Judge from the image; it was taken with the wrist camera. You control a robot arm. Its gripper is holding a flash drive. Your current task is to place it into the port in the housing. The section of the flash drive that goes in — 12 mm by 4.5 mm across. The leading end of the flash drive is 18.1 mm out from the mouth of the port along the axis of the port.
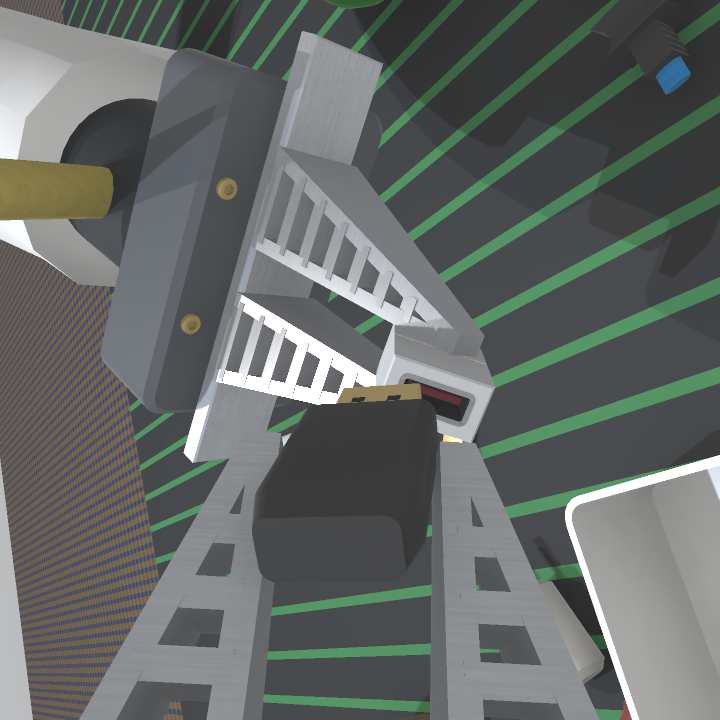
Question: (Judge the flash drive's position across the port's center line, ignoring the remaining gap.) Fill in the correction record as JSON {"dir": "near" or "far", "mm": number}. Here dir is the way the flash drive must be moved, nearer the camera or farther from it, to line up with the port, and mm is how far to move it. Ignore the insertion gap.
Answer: {"dir": "far", "mm": 7.7}
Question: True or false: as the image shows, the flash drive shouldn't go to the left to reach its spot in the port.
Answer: True
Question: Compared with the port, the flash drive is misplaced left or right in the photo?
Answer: Left
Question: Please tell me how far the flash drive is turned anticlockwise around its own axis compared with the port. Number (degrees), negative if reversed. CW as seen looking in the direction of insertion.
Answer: +25
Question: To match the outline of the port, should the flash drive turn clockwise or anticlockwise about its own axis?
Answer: clockwise
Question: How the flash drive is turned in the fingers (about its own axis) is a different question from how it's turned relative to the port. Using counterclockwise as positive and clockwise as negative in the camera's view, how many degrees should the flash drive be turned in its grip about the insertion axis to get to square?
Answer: -10°
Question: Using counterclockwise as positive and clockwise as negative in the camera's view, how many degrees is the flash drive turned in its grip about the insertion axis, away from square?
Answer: +10°
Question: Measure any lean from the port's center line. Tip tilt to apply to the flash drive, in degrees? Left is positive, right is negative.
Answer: +7°
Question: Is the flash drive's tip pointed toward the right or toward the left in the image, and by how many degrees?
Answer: Toward the right, 7°
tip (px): (383, 398)
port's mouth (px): (433, 400)
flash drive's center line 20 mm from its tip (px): (362, 455)
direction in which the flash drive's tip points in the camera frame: [0.16, -0.32, 0.93]
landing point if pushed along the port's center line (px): (384, 361)
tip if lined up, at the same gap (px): (439, 442)
